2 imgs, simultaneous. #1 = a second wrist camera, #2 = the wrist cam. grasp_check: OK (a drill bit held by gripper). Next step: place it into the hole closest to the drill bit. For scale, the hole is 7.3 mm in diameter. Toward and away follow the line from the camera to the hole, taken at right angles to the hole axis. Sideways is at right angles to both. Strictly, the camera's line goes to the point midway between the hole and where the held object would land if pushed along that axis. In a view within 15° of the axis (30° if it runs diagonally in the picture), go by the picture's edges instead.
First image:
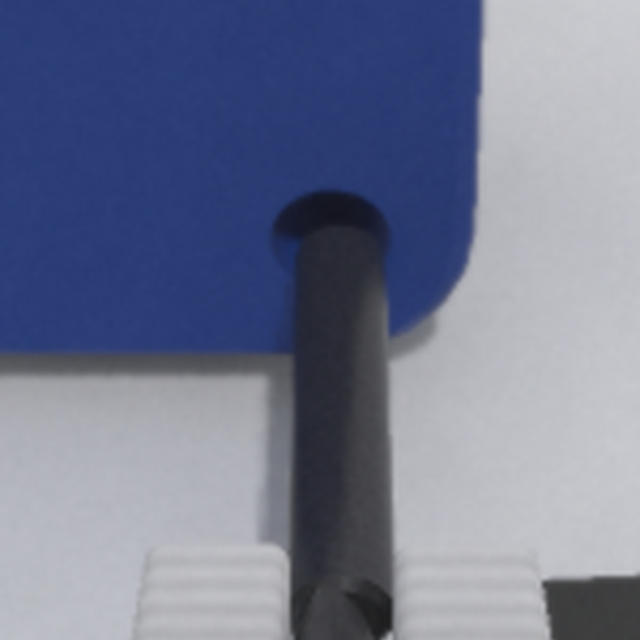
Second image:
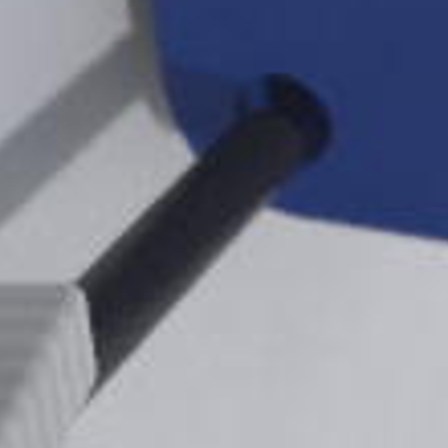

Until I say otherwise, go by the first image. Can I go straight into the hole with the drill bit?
Yes. It's lined up and straight, so guide it straight in.
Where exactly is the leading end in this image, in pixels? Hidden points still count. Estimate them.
[340, 256]
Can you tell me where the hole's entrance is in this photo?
[330, 239]
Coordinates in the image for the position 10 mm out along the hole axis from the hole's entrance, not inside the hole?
[330, 346]
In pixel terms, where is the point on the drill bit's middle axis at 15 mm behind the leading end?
[340, 426]
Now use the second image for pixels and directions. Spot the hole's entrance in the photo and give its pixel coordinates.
[283, 120]
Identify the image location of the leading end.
[271, 140]
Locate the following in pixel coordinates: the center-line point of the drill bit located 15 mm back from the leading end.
[154, 264]
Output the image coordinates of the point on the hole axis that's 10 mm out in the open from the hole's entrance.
[209, 198]
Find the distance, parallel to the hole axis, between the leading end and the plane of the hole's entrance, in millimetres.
1.6 mm
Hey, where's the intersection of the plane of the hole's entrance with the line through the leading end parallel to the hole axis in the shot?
[282, 127]
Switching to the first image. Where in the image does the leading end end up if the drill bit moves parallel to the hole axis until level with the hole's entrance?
[340, 240]
